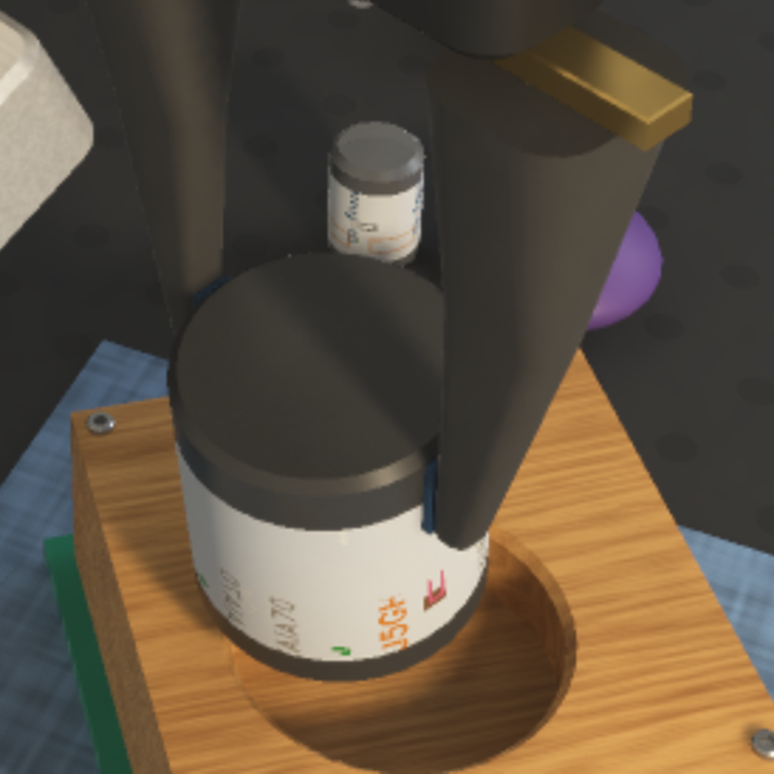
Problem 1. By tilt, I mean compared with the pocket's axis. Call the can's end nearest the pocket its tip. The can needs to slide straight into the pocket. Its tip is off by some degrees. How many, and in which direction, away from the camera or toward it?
6.4 degrees, away from the camera.
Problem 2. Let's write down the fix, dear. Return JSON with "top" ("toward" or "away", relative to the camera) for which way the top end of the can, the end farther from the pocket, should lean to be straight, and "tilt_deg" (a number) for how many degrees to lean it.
{"top": "away", "tilt_deg": 6.4}
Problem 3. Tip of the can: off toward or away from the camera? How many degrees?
Away, 6.4°
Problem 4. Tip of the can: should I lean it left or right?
Left.
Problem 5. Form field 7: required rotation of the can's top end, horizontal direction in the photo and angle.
Right, 4.9°
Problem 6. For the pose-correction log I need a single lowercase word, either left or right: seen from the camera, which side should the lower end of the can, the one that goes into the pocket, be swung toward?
left
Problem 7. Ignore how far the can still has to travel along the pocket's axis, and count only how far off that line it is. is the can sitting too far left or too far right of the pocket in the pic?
too far left
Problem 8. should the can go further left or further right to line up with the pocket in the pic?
further right
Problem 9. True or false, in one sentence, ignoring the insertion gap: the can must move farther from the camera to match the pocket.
False, it must not move farther from the camera.
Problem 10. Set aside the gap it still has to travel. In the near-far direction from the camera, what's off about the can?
It's too far from the camera.
